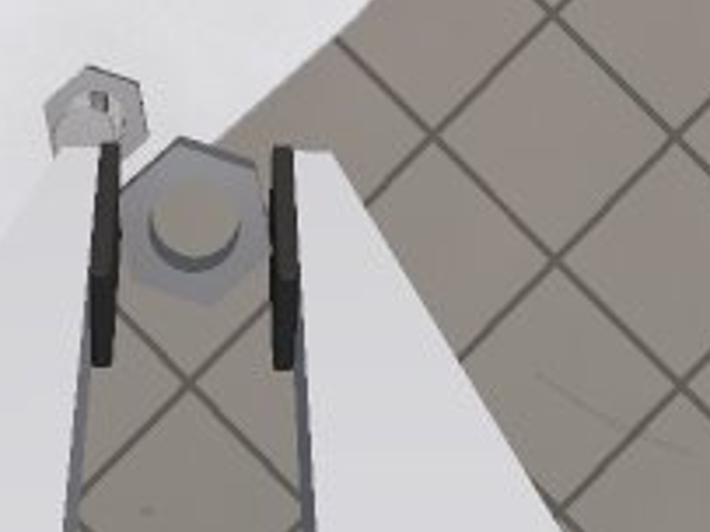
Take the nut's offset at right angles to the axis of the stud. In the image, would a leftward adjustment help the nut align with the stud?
Yes
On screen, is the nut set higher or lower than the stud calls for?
lower
